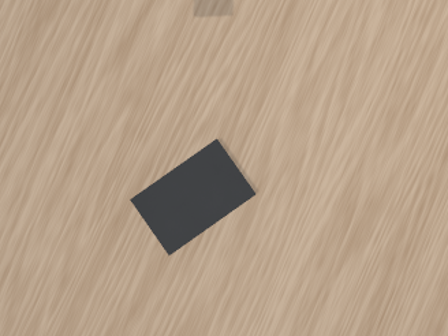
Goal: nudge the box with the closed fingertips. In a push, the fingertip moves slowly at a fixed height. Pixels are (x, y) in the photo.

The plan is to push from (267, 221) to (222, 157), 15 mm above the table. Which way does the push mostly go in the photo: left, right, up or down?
up

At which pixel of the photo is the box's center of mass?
(192, 196)

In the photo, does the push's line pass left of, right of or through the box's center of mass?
Right of it

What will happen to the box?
It slides, and turns counterclockwise by about 55° (seen from above).
